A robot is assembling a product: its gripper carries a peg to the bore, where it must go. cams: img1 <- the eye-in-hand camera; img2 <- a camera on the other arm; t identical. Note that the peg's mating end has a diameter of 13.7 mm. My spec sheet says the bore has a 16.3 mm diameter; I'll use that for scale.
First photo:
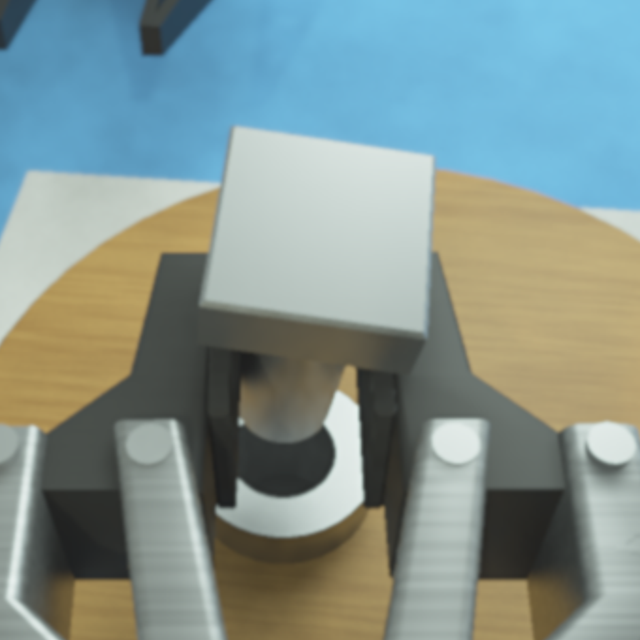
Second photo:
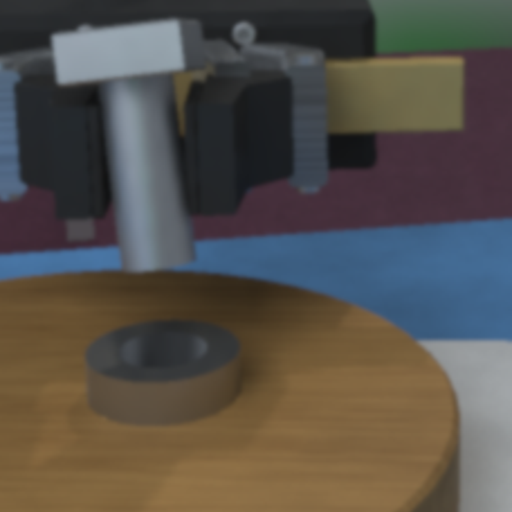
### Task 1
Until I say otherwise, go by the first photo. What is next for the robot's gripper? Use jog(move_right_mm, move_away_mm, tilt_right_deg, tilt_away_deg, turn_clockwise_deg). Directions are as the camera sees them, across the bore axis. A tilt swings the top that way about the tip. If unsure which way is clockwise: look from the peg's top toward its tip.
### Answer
jog(-0.1, 1.4, -6, 12, 0)
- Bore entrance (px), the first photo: [283, 451]
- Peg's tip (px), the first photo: [283, 396]
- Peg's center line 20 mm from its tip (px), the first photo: [299, 330]
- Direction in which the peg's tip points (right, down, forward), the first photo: [-0.10, 0.48, 0.87]
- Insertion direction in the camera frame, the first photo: [0.00, 0.66, 0.75]
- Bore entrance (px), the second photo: [163, 349]
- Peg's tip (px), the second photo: [159, 264]
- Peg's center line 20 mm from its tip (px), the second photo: [145, 156]
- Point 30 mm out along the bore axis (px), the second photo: [155, 194]
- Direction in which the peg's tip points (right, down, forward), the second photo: [0.12, 0.99, 0.04]
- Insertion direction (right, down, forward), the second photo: [0.00, 0.97, 0.25]
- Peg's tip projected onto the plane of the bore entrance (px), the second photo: [163, 346]
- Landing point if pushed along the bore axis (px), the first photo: [283, 459]
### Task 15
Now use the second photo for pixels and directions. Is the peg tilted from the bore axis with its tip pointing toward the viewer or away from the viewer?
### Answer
Toward
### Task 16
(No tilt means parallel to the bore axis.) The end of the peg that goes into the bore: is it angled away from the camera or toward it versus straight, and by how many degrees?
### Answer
Toward the camera, 12.9°
